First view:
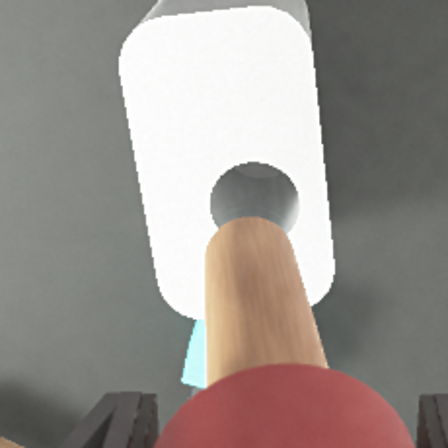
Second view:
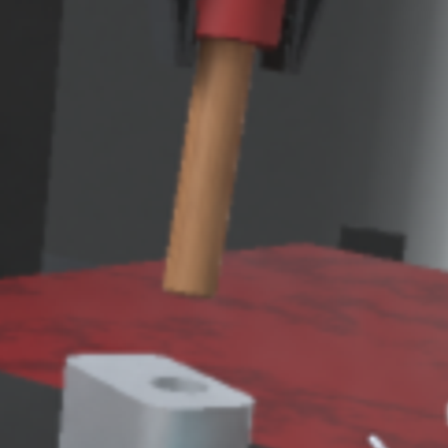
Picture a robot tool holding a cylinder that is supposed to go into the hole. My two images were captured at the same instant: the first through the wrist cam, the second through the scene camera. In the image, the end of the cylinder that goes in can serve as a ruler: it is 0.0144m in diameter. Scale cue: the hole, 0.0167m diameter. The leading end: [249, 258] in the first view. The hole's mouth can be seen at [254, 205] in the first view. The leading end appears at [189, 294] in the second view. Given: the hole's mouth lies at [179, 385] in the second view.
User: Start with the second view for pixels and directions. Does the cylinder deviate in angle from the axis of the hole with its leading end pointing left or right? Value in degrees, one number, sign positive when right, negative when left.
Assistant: -3
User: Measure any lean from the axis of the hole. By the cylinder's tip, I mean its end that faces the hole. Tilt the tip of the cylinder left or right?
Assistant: Right
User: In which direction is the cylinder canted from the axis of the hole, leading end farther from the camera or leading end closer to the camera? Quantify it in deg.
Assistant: 6° closer
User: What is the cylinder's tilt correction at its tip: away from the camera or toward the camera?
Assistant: The tip needs 6° away from the camera.
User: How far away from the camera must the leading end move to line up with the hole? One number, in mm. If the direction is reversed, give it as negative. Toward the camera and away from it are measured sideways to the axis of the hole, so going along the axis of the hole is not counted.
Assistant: -0.1
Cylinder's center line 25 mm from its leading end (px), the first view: [258, 318]
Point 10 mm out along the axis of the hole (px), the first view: [252, 225]
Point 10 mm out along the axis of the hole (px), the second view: [183, 348]
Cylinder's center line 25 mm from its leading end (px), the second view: [203, 200]
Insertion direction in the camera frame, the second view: [-0.08, 0.97, 0.25]
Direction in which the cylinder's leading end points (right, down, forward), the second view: [-0.14, 0.98, 0.15]
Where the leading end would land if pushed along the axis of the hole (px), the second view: [179, 384]
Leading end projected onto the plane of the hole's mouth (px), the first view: [254, 204]
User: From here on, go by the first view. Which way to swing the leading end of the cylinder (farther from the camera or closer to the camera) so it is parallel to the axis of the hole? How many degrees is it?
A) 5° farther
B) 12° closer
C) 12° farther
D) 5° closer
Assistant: D
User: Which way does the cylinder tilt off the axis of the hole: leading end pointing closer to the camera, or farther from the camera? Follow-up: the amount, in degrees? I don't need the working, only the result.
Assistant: 5° farther
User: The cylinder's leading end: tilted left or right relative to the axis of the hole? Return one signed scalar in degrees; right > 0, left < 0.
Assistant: -5
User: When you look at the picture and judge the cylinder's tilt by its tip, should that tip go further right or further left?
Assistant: The tip should go further right.
